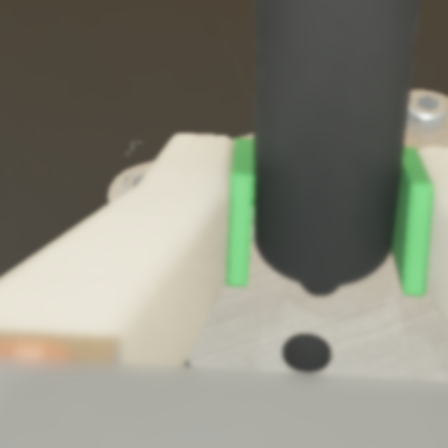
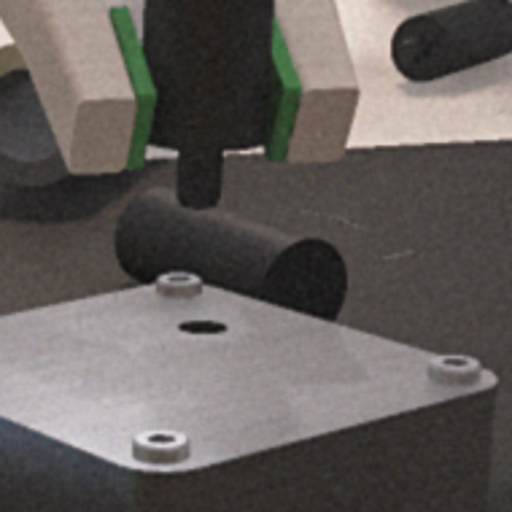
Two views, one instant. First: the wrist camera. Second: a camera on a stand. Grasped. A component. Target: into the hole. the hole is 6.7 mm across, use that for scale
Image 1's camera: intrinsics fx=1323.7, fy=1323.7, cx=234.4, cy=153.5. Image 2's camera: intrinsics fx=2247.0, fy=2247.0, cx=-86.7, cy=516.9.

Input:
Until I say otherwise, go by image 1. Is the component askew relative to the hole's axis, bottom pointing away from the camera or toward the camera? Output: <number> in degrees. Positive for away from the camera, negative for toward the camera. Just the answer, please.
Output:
0
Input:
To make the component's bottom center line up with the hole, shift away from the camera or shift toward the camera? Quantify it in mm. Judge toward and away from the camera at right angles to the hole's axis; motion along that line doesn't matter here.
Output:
Away, 1.6 mm
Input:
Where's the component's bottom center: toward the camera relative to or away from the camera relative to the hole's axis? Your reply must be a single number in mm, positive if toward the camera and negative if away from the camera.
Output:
+1.6
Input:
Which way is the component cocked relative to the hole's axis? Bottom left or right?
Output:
Right
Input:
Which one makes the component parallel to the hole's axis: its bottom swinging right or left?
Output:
Left
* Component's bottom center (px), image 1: (320, 282)
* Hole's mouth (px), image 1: (306, 352)
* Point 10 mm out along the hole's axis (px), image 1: (311, 302)
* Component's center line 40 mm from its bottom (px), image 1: (336, 16)
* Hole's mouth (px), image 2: (202, 327)
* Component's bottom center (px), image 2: (197, 205)
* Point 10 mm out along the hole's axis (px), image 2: (204, 252)
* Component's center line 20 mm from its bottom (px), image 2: (206, 49)
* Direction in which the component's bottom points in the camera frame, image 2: [-0.01, 0.94, 0.35]
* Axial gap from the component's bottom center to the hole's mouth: 15.9 mm
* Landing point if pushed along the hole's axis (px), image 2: (194, 324)
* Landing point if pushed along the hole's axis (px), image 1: (311, 363)
